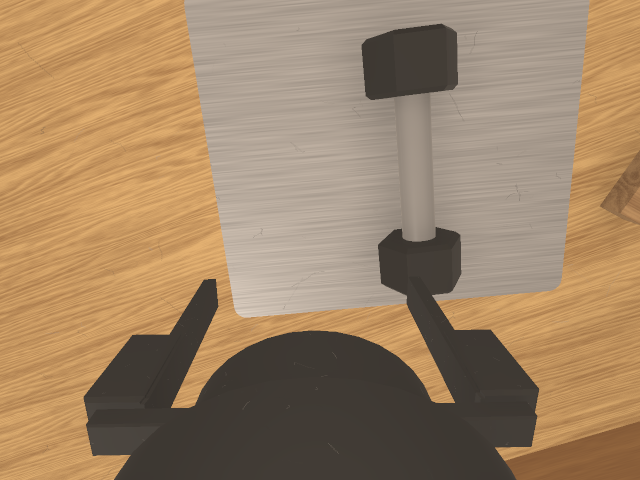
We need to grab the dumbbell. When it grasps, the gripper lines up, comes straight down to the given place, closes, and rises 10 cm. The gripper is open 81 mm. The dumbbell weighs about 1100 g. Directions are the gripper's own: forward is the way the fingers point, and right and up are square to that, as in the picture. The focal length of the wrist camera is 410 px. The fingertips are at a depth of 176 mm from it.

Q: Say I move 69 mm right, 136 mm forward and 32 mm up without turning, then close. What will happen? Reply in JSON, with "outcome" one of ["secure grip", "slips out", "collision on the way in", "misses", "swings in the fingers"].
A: {"outcome": "secure grip"}
